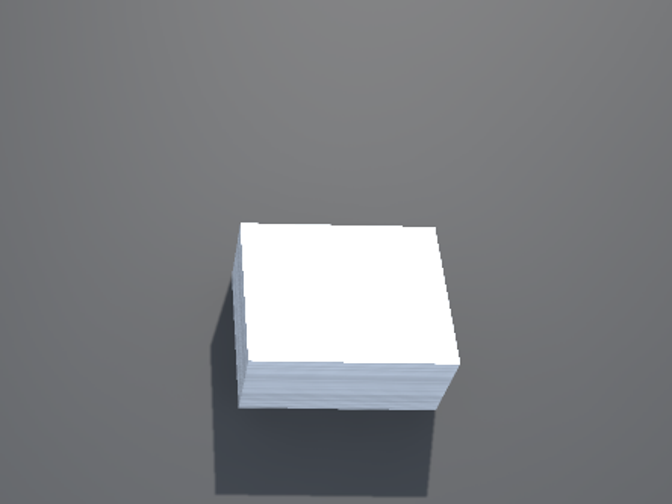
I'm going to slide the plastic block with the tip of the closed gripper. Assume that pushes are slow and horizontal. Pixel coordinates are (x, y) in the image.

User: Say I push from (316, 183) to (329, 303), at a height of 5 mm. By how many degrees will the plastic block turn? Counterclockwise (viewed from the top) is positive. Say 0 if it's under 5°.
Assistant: 0
